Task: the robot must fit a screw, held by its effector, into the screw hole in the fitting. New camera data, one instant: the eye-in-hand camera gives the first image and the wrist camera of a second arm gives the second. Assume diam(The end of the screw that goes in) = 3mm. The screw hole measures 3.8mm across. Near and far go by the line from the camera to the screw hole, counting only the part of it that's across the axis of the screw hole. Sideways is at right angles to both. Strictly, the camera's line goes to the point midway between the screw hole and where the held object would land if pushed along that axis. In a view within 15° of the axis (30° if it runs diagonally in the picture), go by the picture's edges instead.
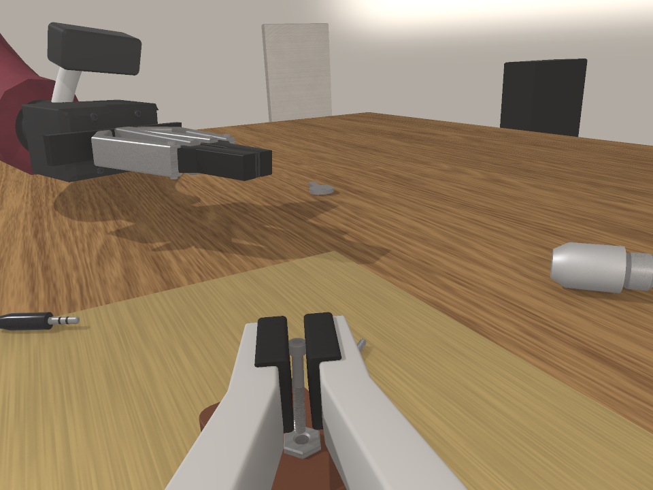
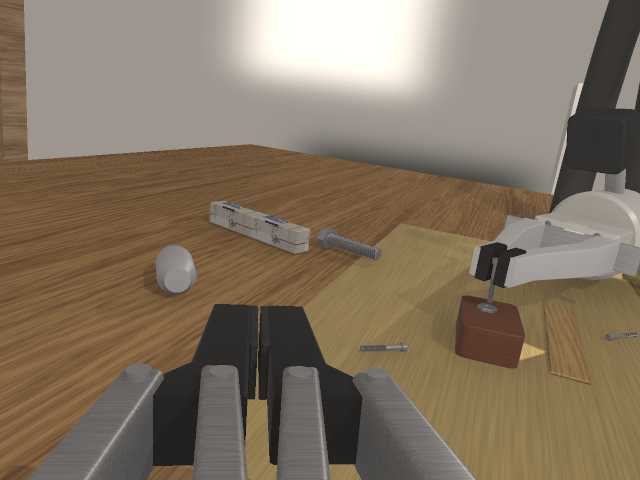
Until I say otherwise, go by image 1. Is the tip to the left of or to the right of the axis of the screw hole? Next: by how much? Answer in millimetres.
0 mm
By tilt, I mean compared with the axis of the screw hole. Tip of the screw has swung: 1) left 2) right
1
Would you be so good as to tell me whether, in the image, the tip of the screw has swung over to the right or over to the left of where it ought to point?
It has swung 2.0° over to the left.
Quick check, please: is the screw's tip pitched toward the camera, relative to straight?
Yes
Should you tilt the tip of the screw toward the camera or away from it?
away
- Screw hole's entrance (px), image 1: [301, 438]
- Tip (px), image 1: [300, 430]
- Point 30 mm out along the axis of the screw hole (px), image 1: [294, 337]
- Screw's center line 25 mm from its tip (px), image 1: [297, 343]
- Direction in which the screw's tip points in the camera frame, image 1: [0.01, 0.95, 0.30]
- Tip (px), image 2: [489, 301]
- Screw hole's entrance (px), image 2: [487, 306]
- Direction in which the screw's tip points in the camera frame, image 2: [-0.07, 0.96, 0.27]
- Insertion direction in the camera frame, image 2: [-0.12, 0.96, 0.26]
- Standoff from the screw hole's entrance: 3 mm
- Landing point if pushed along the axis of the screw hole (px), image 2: [488, 306]
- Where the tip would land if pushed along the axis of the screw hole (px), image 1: [300, 440]
